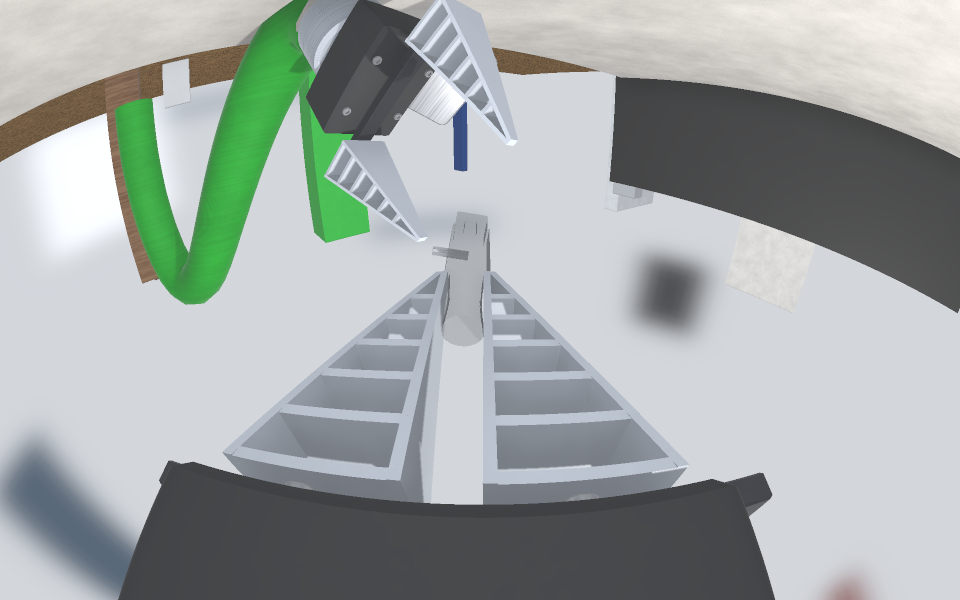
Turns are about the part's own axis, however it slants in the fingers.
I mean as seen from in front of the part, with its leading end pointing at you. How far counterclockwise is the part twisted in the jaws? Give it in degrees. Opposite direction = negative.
+10
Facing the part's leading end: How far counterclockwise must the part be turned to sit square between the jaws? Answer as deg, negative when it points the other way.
-10
